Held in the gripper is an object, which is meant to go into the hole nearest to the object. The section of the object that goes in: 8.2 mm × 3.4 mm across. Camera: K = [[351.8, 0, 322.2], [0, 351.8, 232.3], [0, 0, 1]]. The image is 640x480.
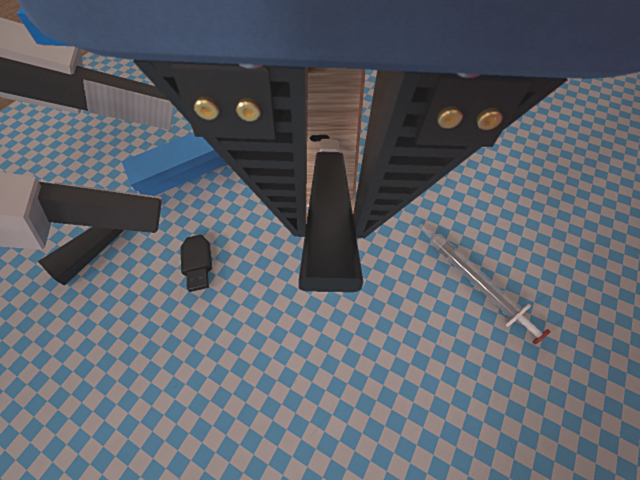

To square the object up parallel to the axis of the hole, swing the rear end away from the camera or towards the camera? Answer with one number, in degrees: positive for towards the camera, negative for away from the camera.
0
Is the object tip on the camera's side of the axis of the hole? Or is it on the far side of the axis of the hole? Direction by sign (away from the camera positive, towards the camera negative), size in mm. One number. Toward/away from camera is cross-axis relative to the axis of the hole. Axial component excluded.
-0.4
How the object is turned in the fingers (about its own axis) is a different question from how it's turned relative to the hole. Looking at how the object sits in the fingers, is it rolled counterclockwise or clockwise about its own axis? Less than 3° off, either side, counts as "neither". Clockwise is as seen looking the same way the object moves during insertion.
neither
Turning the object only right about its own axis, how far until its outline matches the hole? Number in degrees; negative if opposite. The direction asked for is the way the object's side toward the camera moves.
-4
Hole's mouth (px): [319, 138]
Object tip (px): [329, 141]
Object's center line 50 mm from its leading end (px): [330, 242]
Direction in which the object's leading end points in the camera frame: [0.00, -0.85, 0.52]
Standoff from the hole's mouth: 2.7 mm
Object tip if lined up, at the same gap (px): [319, 142]
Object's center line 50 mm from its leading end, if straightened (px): [330, 242]
